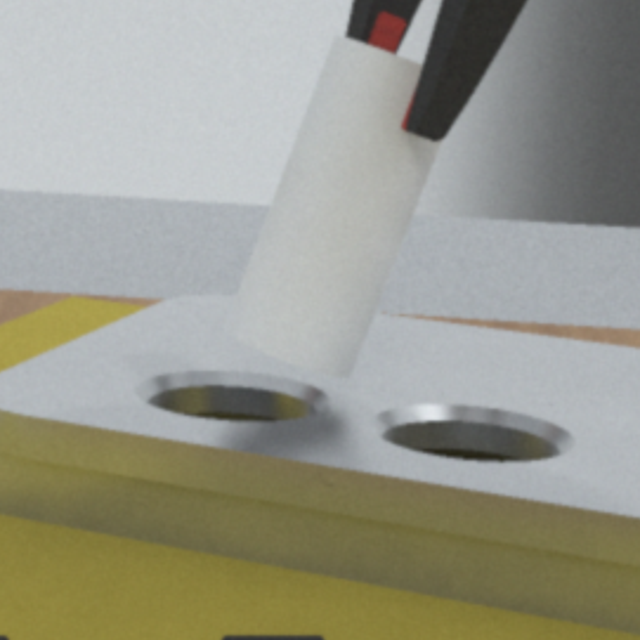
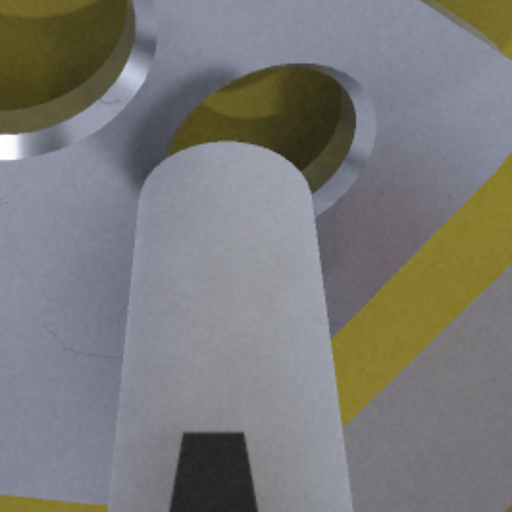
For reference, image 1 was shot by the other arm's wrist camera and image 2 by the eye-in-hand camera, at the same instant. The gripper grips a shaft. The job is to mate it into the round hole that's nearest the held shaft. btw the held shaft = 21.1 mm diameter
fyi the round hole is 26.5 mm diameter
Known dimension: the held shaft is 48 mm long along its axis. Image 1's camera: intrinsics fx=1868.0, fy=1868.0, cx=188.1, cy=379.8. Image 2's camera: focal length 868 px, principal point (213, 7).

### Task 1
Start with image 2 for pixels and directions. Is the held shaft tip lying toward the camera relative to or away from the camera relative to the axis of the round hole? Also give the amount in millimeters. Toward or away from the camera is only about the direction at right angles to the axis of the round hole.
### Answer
toward, 3 mm

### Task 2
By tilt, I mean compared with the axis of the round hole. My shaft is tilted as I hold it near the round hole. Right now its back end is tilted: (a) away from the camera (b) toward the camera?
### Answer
b

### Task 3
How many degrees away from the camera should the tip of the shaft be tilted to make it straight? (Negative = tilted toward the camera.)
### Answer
-7°

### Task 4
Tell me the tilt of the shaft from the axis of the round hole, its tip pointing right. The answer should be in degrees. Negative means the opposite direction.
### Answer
+16
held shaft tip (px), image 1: (287, 352)
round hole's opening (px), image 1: (232, 394)
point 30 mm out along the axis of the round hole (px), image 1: (244, 204)
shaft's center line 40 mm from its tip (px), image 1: (380, 109)
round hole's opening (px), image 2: (270, 158)
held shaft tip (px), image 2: (225, 207)
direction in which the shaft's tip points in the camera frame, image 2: [0.00, -0.54, 0.84]
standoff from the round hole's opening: 7 mm
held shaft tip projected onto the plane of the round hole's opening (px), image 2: (208, 170)
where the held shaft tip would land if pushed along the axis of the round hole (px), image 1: (284, 394)

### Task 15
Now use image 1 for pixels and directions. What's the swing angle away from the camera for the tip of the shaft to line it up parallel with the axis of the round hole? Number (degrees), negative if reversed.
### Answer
+5
